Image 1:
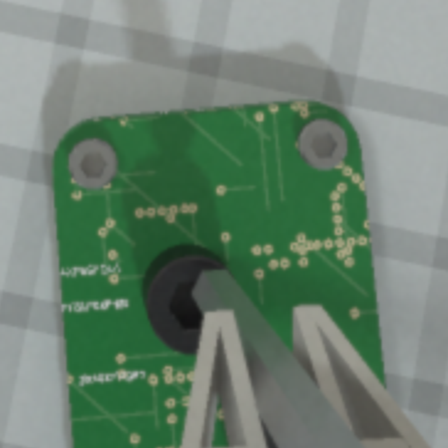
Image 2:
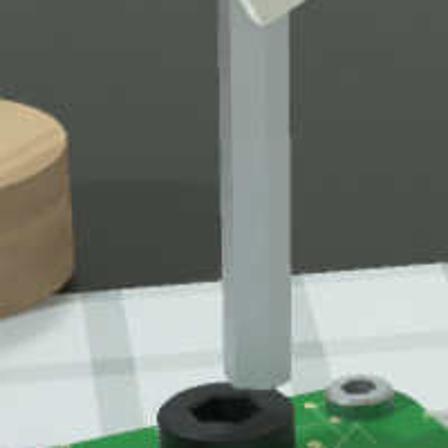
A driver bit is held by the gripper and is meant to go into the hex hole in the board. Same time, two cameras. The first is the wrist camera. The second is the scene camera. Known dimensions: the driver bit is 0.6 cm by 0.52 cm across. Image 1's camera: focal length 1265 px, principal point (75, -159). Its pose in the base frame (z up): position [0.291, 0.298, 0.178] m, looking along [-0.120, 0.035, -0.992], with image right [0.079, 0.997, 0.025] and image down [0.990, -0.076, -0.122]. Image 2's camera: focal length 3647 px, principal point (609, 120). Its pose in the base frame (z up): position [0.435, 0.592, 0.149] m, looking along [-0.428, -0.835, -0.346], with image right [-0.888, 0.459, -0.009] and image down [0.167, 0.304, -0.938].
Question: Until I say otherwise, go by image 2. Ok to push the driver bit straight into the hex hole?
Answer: Not yet. Move the driver bit 2.9 mm to the left and 1.5 mm away from the viewer. Then push it straight in.
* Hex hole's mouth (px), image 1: (194, 306)
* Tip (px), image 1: (215, 291)
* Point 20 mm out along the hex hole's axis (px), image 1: (216, 350)
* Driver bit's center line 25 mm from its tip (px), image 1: (246, 338)
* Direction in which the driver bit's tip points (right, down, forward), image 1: [-0.02, 0.16, 0.99]
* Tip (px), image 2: (257, 381)
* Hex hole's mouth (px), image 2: (225, 407)
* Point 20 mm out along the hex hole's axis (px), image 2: (215, 197)
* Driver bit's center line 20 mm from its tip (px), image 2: (255, 167)
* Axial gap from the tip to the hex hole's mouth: 3.1 mm
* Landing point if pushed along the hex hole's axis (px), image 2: (259, 412)
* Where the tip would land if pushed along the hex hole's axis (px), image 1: (212, 286)
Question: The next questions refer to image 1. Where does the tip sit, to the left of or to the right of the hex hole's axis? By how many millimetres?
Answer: 2.2 mm right
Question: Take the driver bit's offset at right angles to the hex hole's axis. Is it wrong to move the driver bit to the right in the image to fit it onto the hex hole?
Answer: Yes
